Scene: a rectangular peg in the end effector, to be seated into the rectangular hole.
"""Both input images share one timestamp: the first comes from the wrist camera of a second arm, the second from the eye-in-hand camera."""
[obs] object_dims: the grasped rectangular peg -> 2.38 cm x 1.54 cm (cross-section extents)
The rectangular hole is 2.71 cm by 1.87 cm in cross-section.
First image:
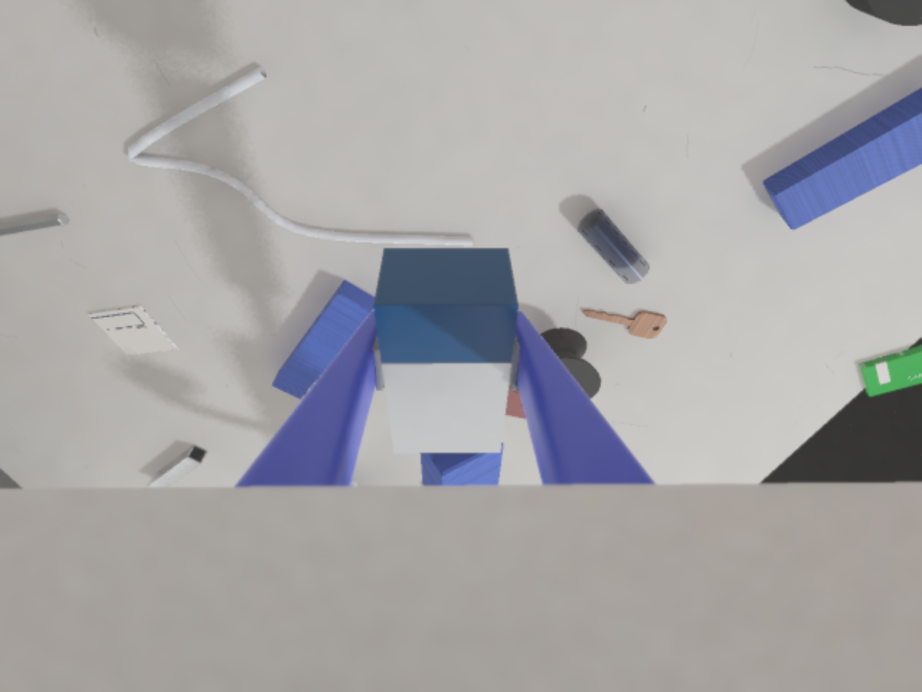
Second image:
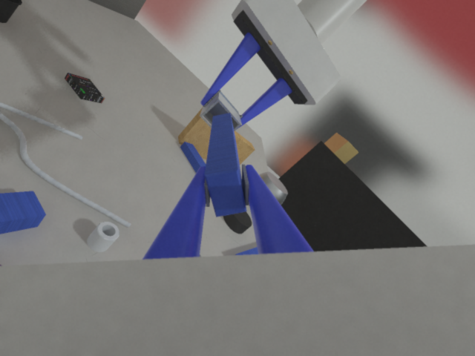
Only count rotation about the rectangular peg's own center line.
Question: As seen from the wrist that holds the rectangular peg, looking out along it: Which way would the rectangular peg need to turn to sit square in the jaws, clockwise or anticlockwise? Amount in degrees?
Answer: Clockwise, 10°
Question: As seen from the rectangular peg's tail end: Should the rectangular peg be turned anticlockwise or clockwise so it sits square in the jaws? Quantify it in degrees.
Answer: Clockwise, 10°
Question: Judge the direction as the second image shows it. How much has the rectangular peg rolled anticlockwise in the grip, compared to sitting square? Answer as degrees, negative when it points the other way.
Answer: 10
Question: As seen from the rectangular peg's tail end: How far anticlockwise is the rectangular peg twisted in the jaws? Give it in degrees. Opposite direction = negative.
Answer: 10
